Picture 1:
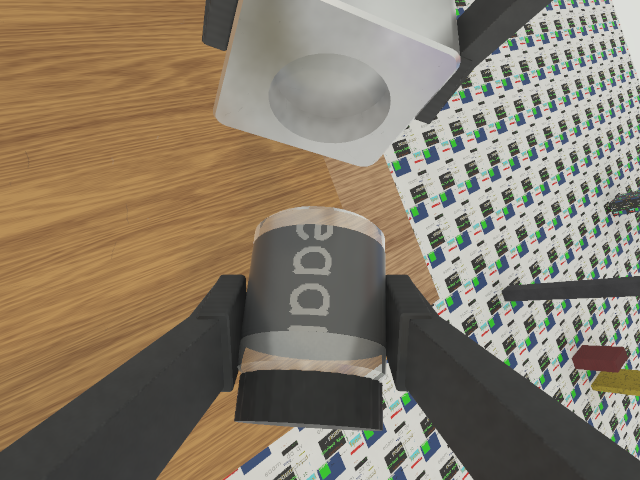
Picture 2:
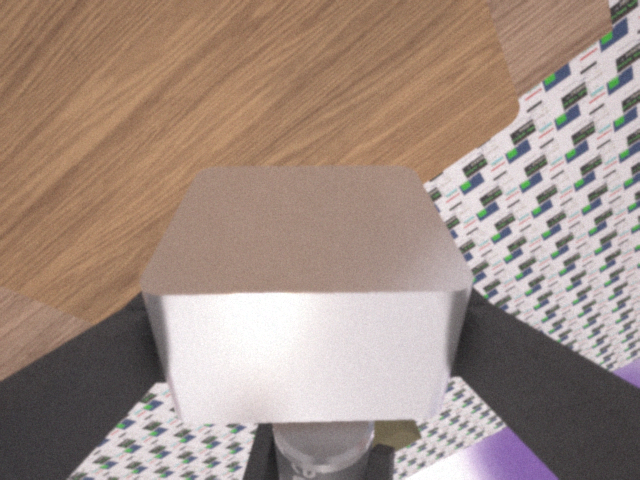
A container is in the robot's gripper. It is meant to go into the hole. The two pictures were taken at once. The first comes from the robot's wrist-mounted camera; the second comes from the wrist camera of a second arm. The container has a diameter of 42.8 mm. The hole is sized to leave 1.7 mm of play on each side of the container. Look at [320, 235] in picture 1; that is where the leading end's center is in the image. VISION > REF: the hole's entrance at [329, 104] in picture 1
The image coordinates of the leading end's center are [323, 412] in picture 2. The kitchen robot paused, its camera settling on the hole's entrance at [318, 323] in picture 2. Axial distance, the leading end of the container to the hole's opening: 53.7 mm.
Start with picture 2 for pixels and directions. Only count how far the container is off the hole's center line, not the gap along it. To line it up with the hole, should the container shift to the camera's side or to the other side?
the camera's side

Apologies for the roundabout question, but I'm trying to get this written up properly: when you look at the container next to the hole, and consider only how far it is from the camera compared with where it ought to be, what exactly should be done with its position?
Move it closer to the camera

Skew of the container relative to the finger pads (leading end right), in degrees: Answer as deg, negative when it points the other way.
3

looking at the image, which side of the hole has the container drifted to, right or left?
right

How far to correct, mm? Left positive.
2 mm

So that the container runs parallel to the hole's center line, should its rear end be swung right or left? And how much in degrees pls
Left, 1 deg

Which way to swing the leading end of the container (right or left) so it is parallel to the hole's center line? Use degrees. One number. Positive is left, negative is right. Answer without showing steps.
-1
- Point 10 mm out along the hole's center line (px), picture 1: [327, 124]
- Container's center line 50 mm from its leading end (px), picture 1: [310, 393]
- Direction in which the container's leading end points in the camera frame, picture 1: [0.06, -0.90, 0.42]
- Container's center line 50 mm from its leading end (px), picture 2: [324, 477]
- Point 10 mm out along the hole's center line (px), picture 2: [318, 344]
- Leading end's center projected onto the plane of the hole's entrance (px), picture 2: [324, 315]
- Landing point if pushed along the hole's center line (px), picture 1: [330, 112]

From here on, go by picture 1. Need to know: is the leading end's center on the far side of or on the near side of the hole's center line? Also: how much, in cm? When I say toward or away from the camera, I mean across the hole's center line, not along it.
Far side, 0.4 cm

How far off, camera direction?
4 mm too far from the camera.
